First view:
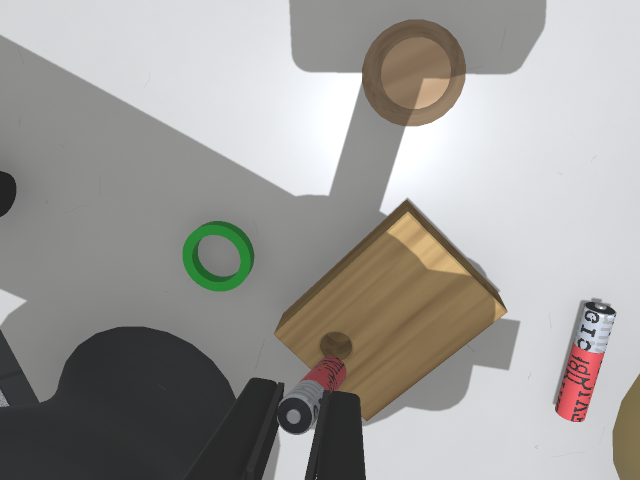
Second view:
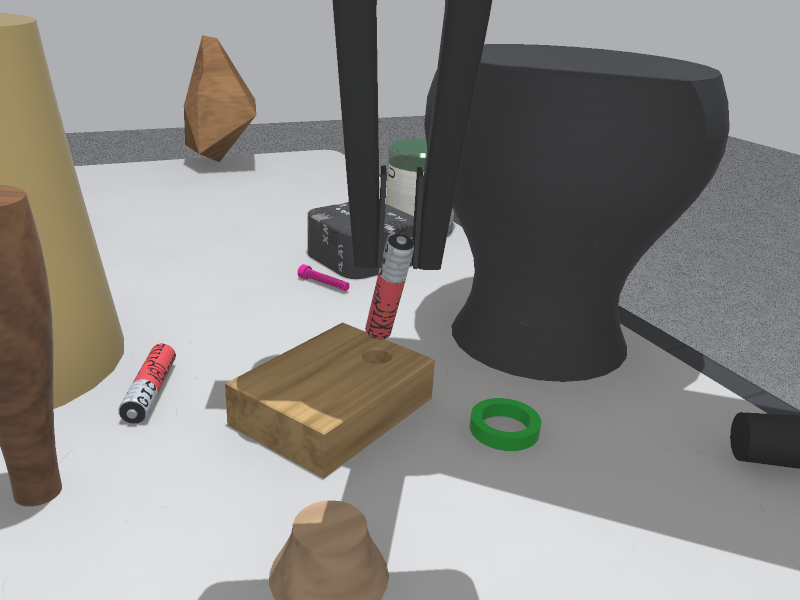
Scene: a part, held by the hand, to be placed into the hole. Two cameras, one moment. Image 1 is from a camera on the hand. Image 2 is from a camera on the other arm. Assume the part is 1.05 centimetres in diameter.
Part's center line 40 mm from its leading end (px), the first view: (298, 410)
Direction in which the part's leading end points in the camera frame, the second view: [-0.21, 0.76, 0.62]
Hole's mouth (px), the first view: (335, 347)
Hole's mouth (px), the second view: (377, 355)
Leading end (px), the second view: (378, 330)
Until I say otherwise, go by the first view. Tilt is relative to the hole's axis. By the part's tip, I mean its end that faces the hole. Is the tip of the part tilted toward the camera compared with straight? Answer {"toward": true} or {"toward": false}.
{"toward": false}
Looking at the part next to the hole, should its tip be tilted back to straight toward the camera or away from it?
Its tip should be tilted back toward the camera.
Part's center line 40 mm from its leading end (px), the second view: (398, 250)
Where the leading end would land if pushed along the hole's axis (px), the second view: (377, 350)
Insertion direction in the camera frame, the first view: [0.14, -0.28, 0.95]
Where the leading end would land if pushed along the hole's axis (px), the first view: (334, 358)
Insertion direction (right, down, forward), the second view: [-0.05, 0.90, 0.42]
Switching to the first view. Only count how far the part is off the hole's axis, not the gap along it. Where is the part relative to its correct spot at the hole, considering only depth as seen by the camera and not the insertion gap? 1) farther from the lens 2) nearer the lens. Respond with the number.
1
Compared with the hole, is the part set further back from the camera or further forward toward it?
Further back
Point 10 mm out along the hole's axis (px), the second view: (378, 333)
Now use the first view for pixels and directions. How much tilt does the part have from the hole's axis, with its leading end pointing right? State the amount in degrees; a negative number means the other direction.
9
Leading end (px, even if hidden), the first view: (331, 370)
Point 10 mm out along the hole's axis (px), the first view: (332, 362)
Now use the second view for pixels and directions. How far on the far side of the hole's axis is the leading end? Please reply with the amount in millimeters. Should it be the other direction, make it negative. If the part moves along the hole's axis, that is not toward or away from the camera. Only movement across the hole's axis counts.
4.2
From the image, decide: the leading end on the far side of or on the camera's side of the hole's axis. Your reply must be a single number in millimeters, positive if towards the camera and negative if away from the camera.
-4.2
